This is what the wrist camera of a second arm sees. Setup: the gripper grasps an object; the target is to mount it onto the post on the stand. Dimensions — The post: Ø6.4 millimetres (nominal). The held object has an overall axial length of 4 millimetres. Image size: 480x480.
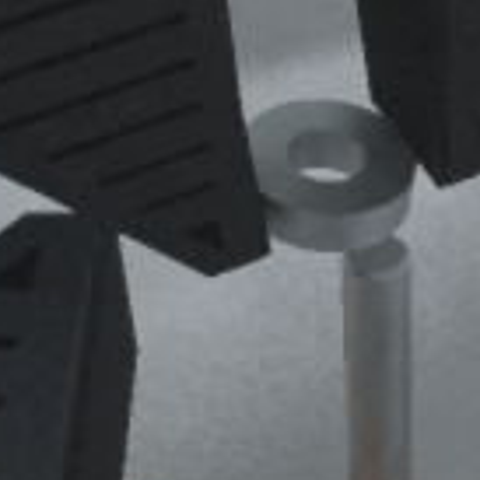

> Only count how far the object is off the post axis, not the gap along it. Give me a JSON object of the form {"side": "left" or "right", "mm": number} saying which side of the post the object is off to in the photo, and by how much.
{"side": "left", "mm": 4.7}
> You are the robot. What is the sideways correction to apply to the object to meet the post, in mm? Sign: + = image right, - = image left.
+4.7 mm
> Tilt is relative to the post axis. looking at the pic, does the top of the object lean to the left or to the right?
right
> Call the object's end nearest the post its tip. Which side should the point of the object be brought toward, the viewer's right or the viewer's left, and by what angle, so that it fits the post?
The viewer's right, 7.0°
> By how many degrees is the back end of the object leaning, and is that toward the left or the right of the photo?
7.0°, toward the right.
